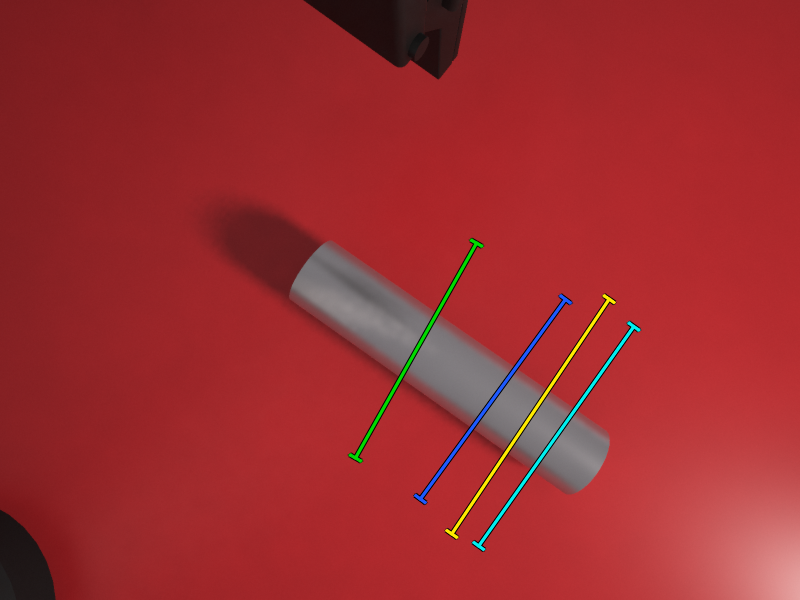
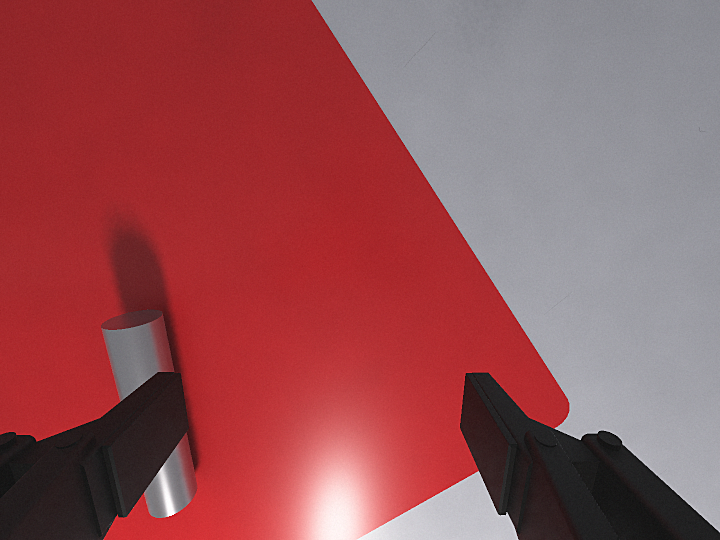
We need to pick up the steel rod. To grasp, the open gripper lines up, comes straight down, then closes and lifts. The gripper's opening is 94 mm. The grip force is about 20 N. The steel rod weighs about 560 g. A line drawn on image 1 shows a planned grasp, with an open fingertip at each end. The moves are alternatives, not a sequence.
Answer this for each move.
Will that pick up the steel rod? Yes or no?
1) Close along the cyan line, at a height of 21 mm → No
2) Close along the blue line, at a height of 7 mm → Yes
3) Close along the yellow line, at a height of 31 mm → No
